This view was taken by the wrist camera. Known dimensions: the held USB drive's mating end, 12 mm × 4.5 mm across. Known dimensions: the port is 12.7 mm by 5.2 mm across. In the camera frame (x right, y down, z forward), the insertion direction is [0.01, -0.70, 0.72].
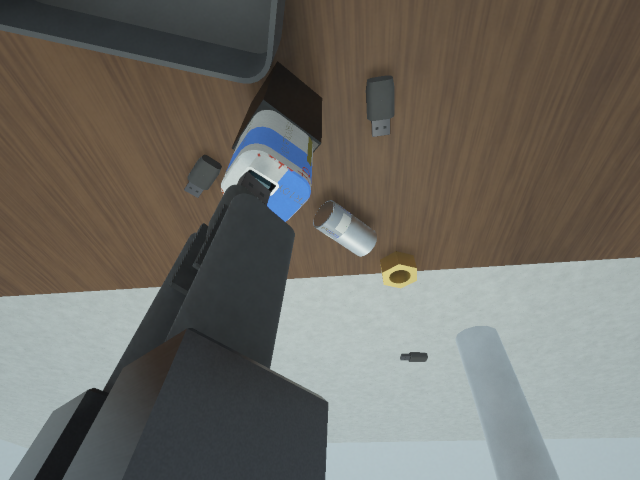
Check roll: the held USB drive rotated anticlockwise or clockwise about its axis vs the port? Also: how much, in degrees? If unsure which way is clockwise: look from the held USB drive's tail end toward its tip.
Clockwise, 9°

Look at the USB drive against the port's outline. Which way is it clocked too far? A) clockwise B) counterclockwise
A

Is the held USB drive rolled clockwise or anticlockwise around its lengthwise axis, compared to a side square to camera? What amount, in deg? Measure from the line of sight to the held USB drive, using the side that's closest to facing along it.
Clockwise, 22°

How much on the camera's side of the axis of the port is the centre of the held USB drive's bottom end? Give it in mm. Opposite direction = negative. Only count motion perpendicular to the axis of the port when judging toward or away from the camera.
3.7

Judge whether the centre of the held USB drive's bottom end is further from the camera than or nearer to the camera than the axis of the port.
Nearer

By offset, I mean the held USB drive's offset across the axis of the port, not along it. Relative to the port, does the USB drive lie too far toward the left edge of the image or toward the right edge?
It lies too far toward the left edge.

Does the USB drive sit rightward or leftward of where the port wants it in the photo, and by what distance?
Leftward, 1.3 mm

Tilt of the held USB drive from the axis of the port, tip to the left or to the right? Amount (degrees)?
Right, 4°
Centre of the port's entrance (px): (260, 181)
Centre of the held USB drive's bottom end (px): (255, 184)
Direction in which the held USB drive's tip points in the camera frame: [0.06, -0.67, 0.74]
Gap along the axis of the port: 8.0 mm
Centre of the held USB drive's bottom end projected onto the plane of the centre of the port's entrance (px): (259, 173)
